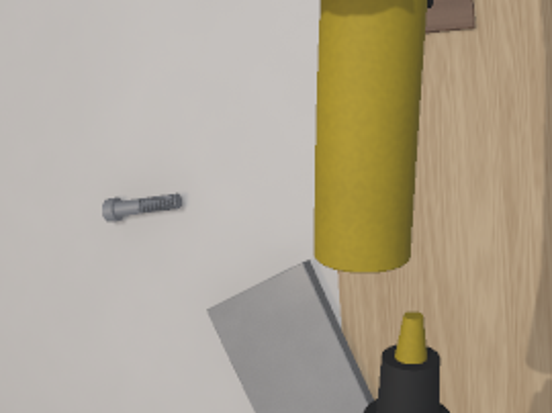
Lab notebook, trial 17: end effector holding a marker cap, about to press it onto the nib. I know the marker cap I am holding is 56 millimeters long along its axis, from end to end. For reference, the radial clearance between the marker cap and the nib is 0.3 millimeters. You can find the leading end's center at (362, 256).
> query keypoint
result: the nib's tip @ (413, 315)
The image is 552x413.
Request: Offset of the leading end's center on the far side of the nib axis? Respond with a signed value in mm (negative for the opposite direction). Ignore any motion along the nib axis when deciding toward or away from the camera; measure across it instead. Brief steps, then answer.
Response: Leading end at (362, 256), nib at (413, 315)
Gap along the axis ≈ 13.2 mm
Pushed straight on, it lands at (359, 344)
Its miss has a component of 31.5 px toward the camera
Scale that way ≈ 2.89 px/mm
Offset = 31.5 / 2.89 = 10.9 mm
=> -10.9
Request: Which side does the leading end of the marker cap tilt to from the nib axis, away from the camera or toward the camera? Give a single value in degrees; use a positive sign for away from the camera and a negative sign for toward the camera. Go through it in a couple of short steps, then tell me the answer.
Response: If it were straight, the marker cap would be seen about 70° from end-on
It's seen about 70° from end-on
Its rear end leans 70 - 70 = 0°
=> 0
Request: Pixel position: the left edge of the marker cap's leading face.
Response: (314, 255)
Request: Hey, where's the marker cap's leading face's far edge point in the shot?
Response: (364, 241)
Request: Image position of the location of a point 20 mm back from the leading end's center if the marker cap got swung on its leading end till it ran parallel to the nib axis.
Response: (368, 108)
